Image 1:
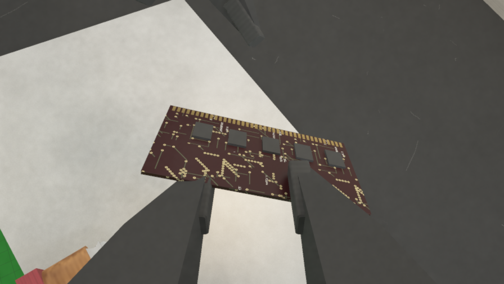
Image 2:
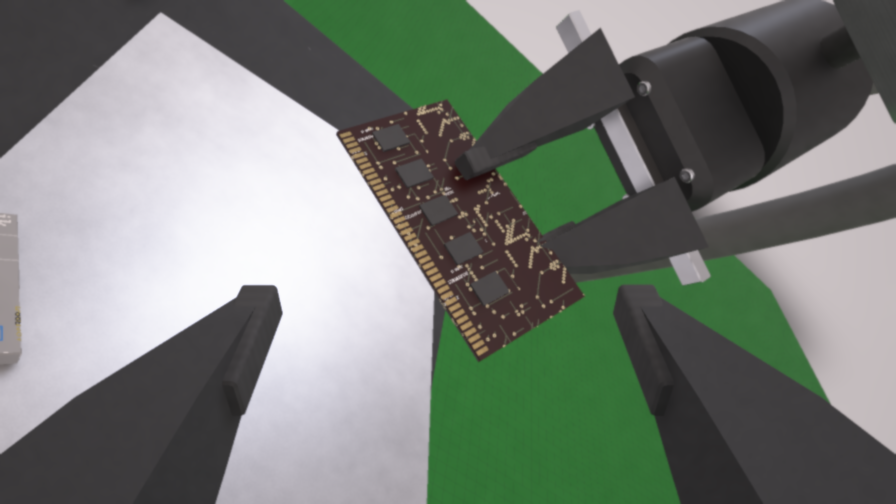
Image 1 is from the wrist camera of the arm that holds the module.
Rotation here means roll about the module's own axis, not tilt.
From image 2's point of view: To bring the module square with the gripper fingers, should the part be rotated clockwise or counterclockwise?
Clockwise
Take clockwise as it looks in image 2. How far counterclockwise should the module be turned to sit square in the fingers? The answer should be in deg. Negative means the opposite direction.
-14
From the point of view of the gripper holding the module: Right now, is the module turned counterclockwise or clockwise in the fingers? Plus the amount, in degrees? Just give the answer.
14° clockwise
